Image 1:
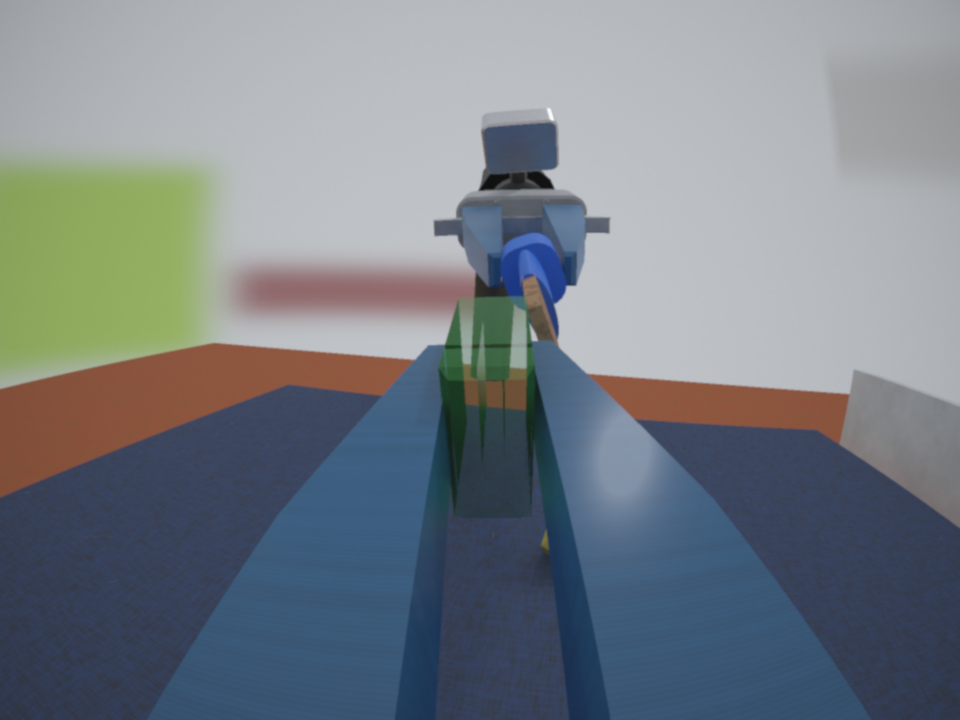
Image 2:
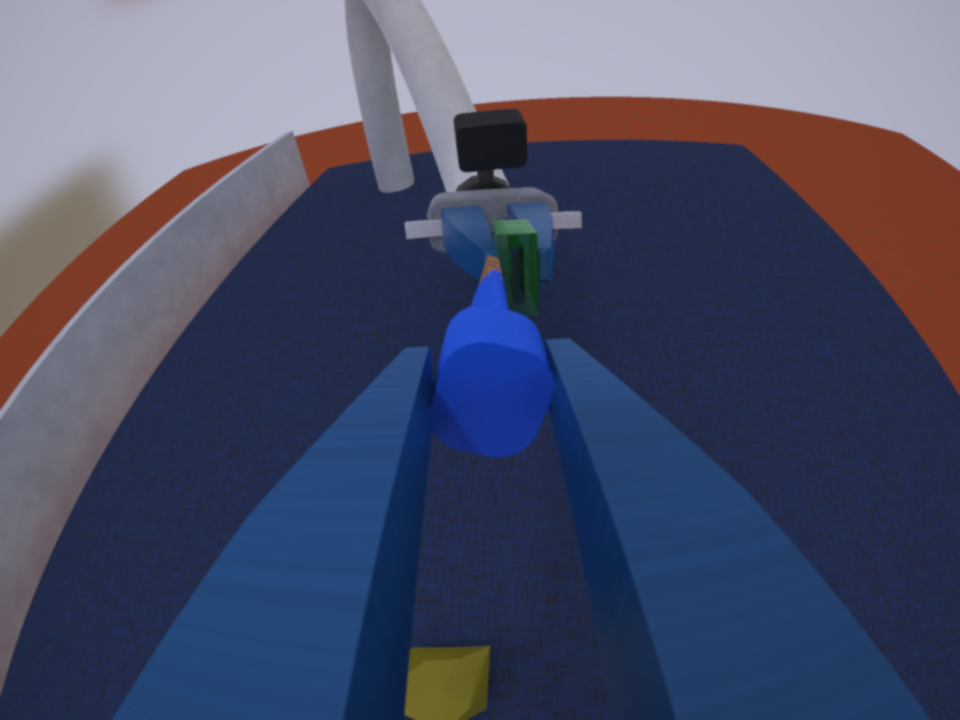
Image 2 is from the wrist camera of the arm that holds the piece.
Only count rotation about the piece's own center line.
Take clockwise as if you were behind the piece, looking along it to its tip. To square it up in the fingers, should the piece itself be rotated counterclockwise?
yes

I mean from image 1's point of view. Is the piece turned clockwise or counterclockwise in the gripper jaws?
counterclockwise

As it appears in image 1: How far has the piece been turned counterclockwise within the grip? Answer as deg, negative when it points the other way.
19

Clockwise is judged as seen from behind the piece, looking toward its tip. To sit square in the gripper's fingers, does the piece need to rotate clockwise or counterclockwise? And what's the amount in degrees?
19° counterclockwise
